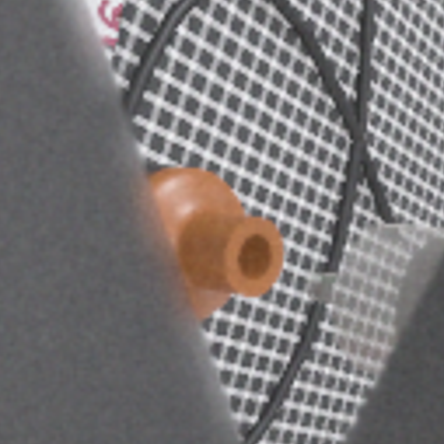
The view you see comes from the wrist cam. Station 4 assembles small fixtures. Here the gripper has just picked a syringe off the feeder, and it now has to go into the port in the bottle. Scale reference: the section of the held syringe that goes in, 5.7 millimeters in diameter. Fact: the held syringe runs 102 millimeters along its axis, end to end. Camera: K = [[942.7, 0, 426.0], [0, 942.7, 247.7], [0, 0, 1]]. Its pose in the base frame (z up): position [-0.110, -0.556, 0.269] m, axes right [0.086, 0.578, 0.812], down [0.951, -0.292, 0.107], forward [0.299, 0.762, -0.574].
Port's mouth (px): [255, 257]
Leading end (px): [315, 285]
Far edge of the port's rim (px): [271, 260]
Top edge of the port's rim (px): [259, 234]
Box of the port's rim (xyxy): [238, 234, 271, 280]
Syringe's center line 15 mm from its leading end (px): [387, 298]
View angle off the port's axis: 45°
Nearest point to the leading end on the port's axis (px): [323, 268]
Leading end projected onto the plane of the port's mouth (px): [247, 273]
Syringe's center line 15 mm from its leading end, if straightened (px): [387, 298]
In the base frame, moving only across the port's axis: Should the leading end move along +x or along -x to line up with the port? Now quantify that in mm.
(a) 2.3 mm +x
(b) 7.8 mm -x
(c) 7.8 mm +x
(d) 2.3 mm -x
d
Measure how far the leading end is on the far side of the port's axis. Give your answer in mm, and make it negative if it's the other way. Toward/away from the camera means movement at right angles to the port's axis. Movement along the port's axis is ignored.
-1.2
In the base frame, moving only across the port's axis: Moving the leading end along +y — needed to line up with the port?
Yes
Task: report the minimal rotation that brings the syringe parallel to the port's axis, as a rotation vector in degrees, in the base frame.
[0, 0, 0]
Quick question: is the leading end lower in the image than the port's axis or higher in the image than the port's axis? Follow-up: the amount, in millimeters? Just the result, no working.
Lower, 3.1 mm
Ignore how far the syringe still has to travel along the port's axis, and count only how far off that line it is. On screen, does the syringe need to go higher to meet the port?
Yes
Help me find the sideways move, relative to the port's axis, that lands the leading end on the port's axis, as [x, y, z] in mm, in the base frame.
[-2.3, 2.3, 0.0]
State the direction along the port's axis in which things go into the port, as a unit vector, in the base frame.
[0.00, 0.00, -1.00]
